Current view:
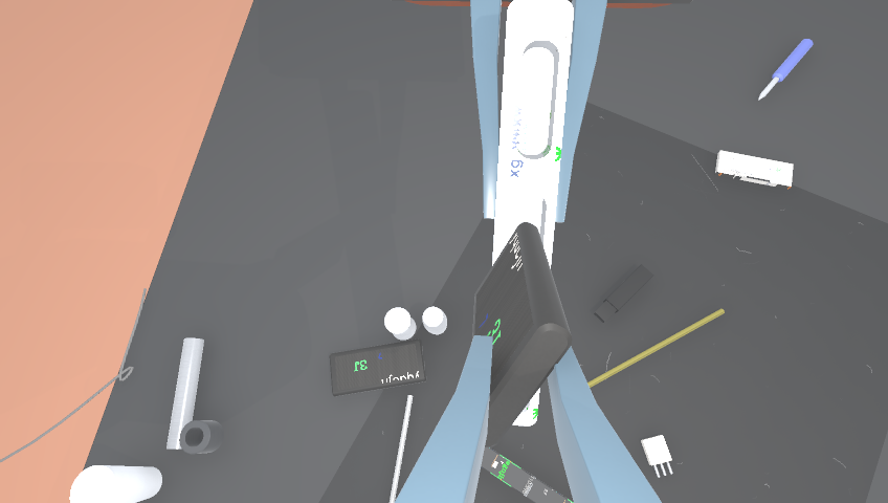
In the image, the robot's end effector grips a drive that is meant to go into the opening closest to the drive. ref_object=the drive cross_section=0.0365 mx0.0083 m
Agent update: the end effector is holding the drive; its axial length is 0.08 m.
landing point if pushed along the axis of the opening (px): (505, 256)
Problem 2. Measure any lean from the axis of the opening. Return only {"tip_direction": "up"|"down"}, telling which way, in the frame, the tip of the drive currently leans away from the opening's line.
{"tip_direction": "up"}
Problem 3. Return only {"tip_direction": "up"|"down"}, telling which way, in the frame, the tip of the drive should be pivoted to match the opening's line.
{"tip_direction": "down"}
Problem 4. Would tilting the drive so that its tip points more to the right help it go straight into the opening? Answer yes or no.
yes
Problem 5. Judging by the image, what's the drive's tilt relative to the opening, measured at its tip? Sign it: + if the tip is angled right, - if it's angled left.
-2°
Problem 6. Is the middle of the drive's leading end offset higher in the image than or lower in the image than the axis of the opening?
lower
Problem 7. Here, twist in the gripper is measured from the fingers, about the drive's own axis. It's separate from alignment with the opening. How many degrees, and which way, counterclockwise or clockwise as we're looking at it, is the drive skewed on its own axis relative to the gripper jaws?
28 degrees clockwise
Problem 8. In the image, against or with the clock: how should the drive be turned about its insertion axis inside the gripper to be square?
against the clock
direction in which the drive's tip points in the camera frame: [0.08, -0.33, 0.94]
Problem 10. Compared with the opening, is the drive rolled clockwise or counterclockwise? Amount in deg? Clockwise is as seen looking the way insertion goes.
clockwise, 27°
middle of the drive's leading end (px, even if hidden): (505, 264)
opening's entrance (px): (526, 245)
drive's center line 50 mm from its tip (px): (511, 328)
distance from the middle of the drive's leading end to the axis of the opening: 9.1 mm
